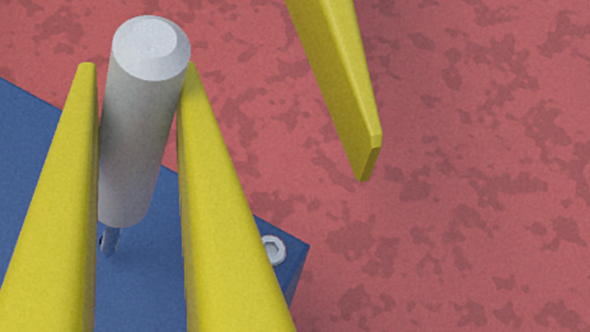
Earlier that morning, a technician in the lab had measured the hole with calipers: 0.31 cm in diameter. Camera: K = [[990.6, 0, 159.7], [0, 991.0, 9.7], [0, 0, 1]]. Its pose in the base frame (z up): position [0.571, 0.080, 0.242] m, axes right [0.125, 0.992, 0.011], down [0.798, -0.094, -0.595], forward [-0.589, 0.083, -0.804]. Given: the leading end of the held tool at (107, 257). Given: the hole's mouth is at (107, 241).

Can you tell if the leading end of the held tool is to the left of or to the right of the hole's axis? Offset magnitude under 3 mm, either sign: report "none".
none
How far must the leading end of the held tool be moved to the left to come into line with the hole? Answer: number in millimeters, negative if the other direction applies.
0
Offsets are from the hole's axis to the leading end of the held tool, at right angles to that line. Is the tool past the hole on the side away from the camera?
No
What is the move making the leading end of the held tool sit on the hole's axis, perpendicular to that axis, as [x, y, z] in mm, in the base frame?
[-3.3, 0.4, 0.0]
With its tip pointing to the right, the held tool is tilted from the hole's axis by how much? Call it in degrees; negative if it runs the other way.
-6.6
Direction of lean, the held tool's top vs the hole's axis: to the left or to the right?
Right
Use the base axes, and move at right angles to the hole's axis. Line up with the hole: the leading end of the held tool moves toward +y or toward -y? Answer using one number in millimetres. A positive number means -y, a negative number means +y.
0
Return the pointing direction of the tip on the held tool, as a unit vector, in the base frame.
[-0.01, -0.12, -0.99]
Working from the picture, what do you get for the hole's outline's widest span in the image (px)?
18
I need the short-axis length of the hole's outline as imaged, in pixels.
16
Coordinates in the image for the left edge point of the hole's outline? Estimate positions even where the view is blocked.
(98, 242)
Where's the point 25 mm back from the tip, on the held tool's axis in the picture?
(120, 193)
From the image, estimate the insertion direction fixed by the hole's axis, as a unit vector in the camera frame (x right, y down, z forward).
[-0.01, 0.59, 0.80]
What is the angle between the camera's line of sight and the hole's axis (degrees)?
23.5
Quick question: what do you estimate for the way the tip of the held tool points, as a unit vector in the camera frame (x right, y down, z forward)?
[-0.13, 0.59, 0.80]
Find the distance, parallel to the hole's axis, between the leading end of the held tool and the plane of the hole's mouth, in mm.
1 mm
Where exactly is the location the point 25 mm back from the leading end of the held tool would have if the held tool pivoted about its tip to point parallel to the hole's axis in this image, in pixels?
(101, 192)
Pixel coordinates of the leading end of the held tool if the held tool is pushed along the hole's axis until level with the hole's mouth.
(107, 259)
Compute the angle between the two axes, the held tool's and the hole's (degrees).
6.7
